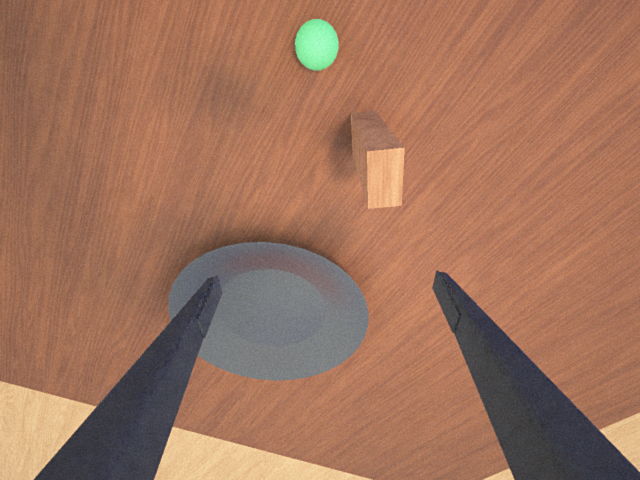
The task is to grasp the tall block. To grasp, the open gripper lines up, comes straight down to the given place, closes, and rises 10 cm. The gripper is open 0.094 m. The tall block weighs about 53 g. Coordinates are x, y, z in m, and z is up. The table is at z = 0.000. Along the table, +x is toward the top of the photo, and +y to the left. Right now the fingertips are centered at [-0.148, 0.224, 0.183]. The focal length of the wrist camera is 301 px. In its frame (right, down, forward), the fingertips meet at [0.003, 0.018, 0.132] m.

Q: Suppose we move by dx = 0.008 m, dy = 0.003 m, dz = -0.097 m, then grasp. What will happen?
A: A finger hits the tall block on the way in.
